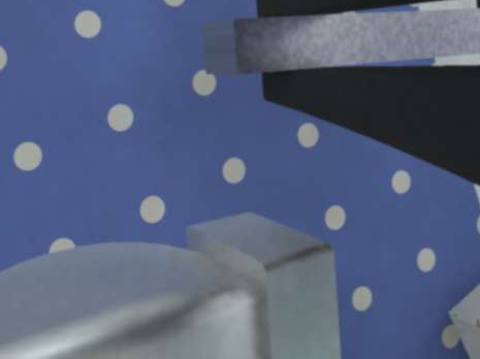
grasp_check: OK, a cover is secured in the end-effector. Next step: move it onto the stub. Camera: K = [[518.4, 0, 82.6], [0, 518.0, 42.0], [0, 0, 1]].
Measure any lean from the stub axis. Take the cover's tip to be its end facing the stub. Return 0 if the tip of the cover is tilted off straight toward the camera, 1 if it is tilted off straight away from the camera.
1

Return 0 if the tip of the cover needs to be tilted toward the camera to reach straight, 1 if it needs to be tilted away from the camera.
0

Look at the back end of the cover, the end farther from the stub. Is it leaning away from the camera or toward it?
Toward it

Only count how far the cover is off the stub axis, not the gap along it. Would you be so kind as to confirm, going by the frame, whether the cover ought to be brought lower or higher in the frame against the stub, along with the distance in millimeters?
Higher, 29 mm

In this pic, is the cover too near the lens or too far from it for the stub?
Too near

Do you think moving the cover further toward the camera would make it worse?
Yes

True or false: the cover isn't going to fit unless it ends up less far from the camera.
False
